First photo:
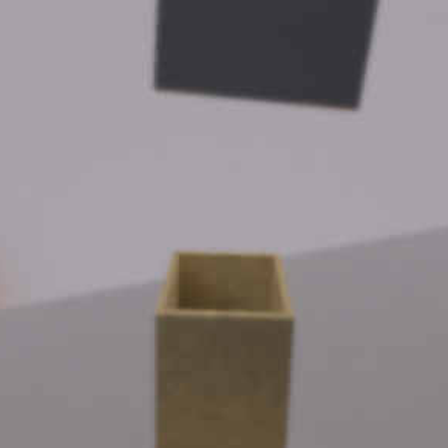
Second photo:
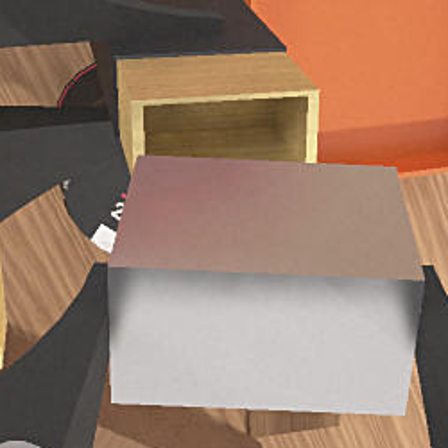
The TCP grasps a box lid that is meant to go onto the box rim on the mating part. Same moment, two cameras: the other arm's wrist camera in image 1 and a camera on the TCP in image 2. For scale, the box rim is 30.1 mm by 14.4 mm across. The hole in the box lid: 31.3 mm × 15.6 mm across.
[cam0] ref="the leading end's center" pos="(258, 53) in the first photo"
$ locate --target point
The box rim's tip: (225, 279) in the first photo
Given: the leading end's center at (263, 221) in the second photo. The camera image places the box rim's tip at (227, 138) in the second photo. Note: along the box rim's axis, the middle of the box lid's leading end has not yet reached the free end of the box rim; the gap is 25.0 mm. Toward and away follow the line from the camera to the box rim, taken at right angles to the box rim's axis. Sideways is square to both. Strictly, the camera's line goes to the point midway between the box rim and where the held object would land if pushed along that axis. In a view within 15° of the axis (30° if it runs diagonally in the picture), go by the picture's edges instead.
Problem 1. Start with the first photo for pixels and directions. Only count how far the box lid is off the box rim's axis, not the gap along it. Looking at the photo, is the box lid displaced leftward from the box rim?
No

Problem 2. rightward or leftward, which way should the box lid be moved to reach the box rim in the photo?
leftward

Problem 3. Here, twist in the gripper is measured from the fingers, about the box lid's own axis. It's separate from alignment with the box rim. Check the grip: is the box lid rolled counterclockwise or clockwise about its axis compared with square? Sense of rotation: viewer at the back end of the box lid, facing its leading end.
Clockwise

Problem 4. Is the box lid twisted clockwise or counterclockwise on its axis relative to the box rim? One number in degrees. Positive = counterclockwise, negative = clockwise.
-1.3

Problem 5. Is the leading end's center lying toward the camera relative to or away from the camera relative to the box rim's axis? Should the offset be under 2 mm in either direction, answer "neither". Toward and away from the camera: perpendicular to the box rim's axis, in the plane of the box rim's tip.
neither

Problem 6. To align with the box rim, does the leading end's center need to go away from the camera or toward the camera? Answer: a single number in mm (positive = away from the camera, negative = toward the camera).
-0.1

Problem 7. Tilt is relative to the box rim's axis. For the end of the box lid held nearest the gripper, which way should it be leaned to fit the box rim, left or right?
left

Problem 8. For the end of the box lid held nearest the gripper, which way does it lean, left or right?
right

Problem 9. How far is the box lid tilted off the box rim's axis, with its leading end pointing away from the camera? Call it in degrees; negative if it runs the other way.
13.6

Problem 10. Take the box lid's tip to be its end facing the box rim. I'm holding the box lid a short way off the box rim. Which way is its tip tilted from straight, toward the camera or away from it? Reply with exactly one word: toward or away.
away
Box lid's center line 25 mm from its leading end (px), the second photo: (262, 327)
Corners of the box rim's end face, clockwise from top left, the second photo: (131, 100), (319, 89), (315, 172), (134, 186)
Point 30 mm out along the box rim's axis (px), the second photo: (272, 218)
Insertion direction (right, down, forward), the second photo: [-0.23, -0.40, 0.89]
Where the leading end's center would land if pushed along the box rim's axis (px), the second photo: (227, 154)
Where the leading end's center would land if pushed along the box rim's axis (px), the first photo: (249, 280)
